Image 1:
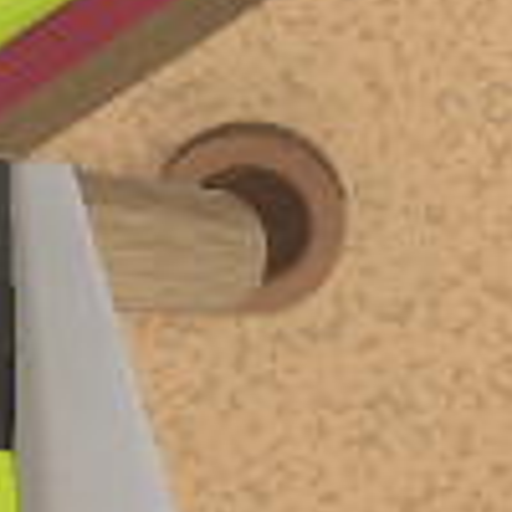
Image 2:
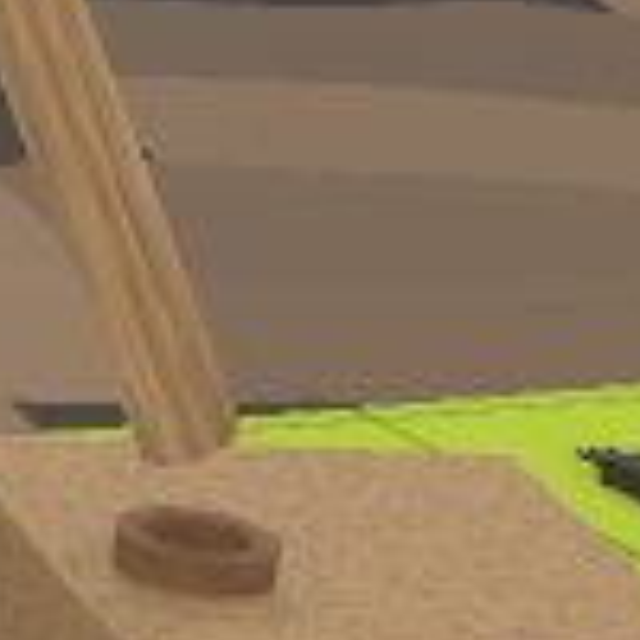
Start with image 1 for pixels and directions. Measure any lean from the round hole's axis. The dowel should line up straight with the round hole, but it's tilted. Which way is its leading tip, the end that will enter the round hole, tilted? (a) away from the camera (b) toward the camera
a
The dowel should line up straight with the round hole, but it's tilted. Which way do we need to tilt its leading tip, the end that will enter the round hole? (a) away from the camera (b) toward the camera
b
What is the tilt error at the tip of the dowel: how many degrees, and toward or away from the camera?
21° away from the camera
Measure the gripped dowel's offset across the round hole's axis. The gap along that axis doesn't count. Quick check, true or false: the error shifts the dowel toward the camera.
True
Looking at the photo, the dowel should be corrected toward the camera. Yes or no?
No
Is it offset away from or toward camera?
Toward
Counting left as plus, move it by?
-3 mm
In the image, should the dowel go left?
No
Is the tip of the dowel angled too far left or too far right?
Too far right
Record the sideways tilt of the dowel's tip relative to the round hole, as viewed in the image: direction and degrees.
Right, 19°
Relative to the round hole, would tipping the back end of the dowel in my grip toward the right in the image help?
Yes
